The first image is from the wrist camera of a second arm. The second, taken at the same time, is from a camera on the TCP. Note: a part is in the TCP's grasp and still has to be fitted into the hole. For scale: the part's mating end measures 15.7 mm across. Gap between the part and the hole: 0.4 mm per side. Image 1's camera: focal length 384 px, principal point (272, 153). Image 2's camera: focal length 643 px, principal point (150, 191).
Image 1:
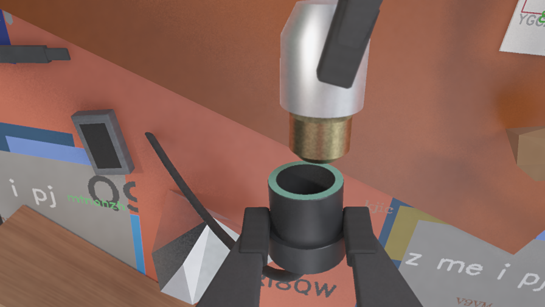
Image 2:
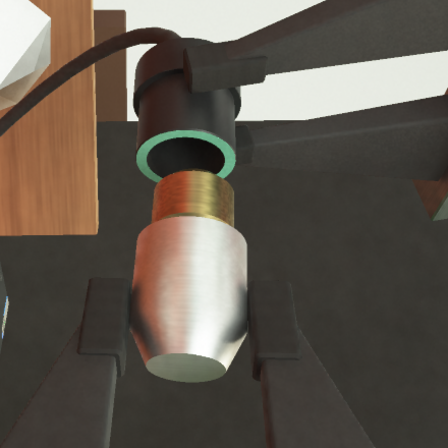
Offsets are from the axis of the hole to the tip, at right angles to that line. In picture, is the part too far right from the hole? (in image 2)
Yes
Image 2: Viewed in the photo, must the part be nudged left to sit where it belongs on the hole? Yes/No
Yes
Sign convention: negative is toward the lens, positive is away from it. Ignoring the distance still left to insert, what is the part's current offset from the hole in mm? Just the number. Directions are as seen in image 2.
-3.5
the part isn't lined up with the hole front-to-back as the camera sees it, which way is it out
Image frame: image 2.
forward, toward the camera
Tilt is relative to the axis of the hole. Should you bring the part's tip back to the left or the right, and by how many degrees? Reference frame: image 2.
The left, 2°
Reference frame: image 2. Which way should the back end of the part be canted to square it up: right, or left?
It should be canted right.
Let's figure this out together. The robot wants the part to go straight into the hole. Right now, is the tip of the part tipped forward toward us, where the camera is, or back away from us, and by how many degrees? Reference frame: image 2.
Back away from us, 3 degrees.
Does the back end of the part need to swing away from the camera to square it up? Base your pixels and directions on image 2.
Yes
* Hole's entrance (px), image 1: (305, 178)
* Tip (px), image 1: (318, 154)
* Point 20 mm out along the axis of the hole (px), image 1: (304, 110)
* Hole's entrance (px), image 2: (185, 160)
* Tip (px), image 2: (194, 185)
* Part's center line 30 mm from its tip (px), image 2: (187, 327)
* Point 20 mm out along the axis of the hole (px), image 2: (183, 245)
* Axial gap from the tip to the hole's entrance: 8.5 mm
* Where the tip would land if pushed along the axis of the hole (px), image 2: (194, 151)
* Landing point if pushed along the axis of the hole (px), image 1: (318, 181)
